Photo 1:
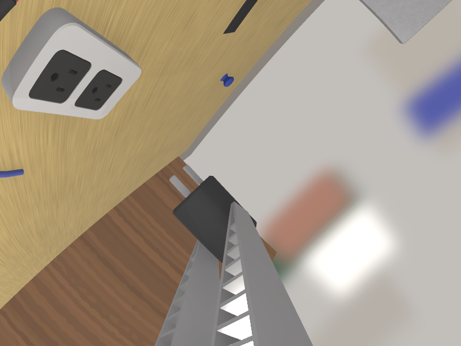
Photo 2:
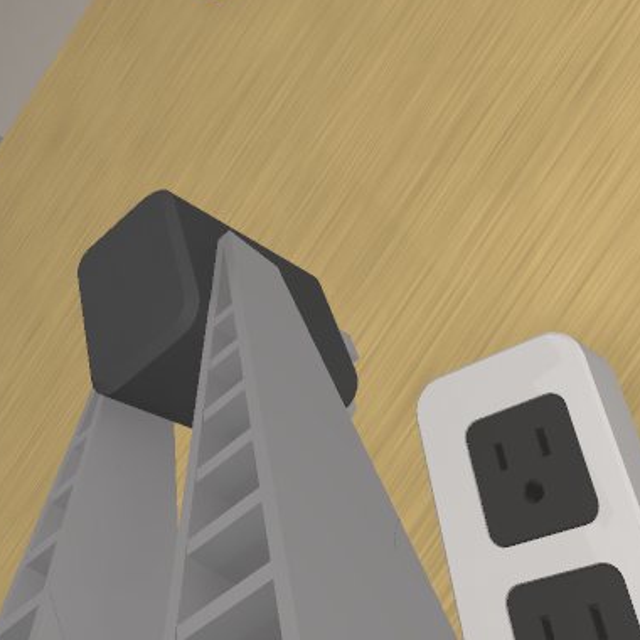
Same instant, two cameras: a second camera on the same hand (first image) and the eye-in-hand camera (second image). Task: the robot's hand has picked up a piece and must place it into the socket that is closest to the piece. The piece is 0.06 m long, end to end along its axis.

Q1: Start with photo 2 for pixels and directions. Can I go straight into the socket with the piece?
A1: Not yet. Twist the piece 13.3 degrees clockwise, as seen from its back end. Shift the piece 1 mm further from the camera. Then slide it straight in.
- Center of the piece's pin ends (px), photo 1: (175, 174)
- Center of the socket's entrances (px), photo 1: (99, 91)
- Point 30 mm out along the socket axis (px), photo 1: (125, 119)
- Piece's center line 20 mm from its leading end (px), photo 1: (197, 198)
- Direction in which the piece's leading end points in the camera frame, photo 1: [-0.68, -0.73, -0.05]
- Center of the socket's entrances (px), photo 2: (526, 468)
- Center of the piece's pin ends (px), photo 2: (338, 385)
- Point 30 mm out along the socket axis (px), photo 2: (464, 441)
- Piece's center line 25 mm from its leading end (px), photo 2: (261, 348)
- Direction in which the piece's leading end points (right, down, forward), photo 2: [0.68, 0.46, 0.57]
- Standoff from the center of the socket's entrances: 80 mm
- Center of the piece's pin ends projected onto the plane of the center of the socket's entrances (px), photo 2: (530, 469)
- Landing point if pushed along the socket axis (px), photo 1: (98, 92)
